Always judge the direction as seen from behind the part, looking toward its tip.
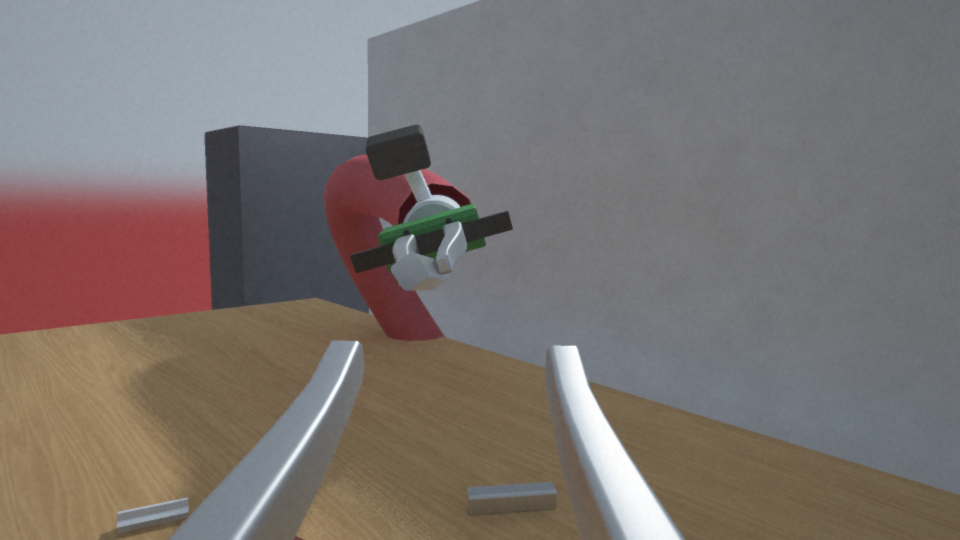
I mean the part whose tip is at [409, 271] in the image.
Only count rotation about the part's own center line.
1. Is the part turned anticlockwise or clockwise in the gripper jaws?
Clockwise
